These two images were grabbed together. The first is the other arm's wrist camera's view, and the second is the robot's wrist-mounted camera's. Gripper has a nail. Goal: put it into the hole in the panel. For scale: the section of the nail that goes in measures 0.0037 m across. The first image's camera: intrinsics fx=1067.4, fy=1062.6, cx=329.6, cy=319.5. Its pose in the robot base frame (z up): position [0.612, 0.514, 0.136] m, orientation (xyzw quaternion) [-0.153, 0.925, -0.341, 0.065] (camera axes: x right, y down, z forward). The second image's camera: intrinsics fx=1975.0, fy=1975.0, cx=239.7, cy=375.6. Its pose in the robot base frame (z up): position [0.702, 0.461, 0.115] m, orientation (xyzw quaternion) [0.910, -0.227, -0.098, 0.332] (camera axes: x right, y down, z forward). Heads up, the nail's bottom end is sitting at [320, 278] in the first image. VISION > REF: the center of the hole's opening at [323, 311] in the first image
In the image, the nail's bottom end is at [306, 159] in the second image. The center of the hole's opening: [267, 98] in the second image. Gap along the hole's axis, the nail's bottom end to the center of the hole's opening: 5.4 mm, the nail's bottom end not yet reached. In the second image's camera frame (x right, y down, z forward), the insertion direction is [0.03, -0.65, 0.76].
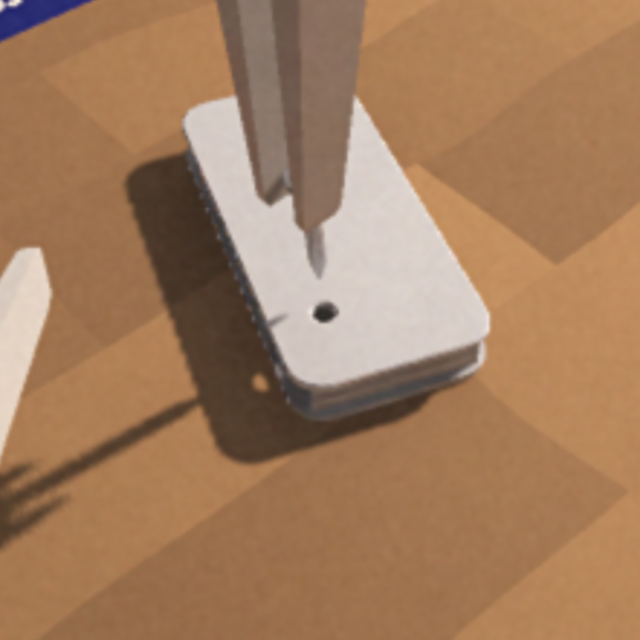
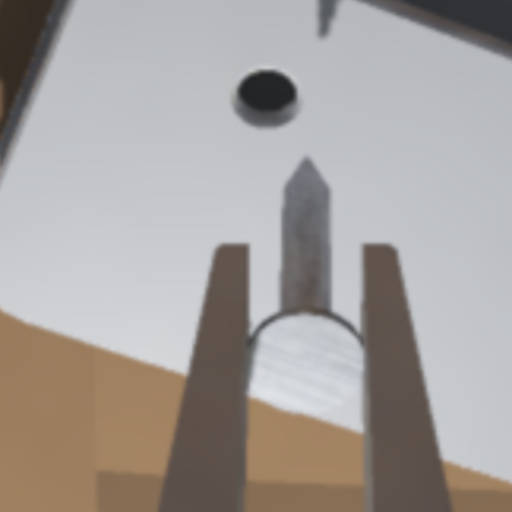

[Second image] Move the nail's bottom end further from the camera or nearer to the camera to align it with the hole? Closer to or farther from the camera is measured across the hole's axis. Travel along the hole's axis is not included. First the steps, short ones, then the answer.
The second image: tip at [306, 159], hole at [267, 98]
The first image: tip at [320, 278], hole at [323, 311]
Let g be the gap along the axis, d the offset away from the second image's camera, and s the offset to the right in the second image
s ≈ 3.2 mm
In the second image it looks 4.7 mm out along the axis: 0.54 g + 0.84 d - 0.02 s = 4.7
In the first image it looks -0.5 mm across the axis (right is positive): 0.76 d - 0.66 s = -0.5
Solving: g = 5.5 mm, d = 2.1 mm
Final answer: Nearer
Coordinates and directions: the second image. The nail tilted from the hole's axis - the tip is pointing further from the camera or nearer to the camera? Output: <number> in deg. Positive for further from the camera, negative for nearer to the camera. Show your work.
If it were straight, the nail would be seen about 34° from end-on
It's seen about 29° from end-on
Its rear end leans 34 - 29 = 5° nearer to the camera, so its tip points further from the camera
Final answer: 5
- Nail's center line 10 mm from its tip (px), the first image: [315, 244]
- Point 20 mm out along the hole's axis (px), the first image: [321, 239]
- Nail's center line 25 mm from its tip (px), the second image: [305, 339]
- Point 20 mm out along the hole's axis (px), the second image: [262, 248]
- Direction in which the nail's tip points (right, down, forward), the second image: [0.03, -0.58, 0.81]
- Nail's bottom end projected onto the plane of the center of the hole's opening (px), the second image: [306, 121]
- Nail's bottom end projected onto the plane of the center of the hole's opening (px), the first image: [320, 297]
